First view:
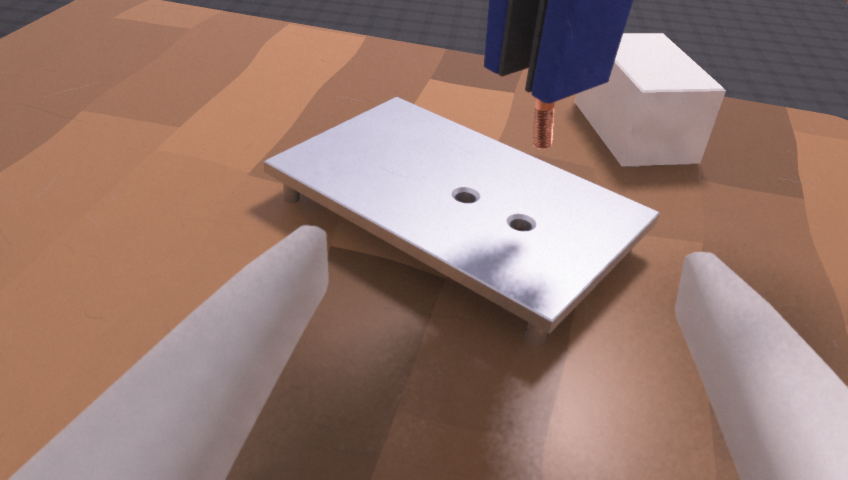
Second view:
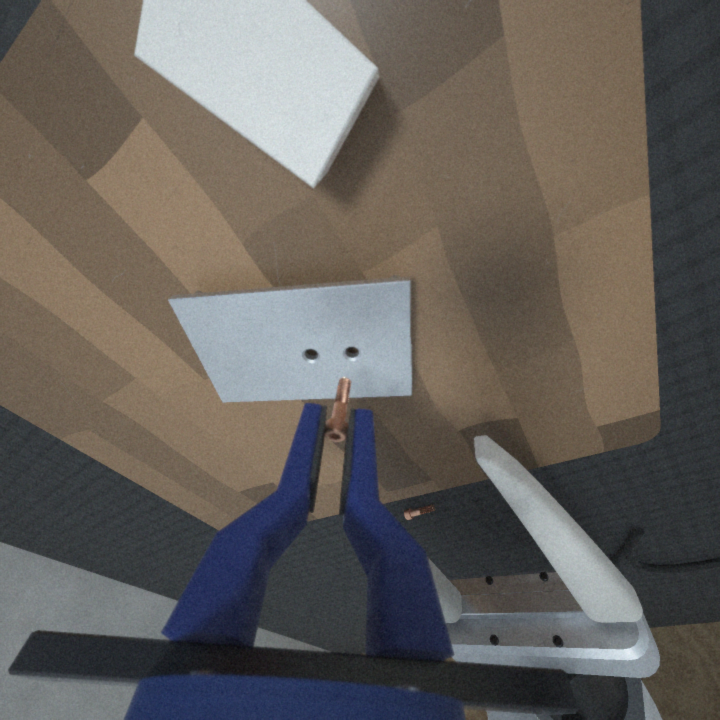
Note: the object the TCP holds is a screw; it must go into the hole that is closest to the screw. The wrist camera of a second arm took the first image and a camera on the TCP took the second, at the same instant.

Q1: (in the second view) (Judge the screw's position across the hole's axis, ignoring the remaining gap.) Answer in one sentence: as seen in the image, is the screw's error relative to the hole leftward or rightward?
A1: Its error is leftward.
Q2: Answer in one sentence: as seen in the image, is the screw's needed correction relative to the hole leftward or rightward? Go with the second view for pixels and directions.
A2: Its needed correction is rightward.
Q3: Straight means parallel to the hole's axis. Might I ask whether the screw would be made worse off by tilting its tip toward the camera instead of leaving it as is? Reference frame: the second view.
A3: Yes
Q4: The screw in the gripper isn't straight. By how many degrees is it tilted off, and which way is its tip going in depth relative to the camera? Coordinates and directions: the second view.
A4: 8°, tip toward the camera
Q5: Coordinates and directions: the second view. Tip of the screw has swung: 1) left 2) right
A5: 2
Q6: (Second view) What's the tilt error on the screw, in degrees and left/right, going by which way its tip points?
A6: 2° right
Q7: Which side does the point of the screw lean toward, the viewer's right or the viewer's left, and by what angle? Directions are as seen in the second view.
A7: The viewer's right, 2°
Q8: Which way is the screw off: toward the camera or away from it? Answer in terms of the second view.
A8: Toward the camera, 3.8 mm.
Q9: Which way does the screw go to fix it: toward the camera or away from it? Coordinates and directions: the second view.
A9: Away from the camera, 3.8 mm.
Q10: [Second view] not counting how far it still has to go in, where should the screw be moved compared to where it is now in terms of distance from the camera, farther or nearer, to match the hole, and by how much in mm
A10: farther, 3.8 mm
